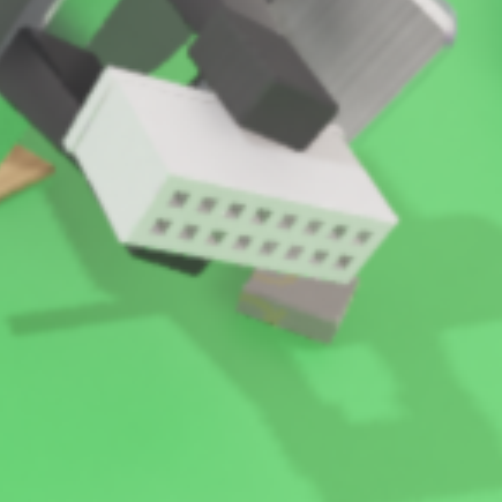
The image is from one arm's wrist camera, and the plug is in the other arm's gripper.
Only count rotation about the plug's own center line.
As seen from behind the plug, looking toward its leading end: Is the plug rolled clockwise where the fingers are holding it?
Yes
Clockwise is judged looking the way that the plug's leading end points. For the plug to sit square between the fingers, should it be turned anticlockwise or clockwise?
Anticlockwise
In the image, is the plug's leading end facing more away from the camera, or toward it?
Toward
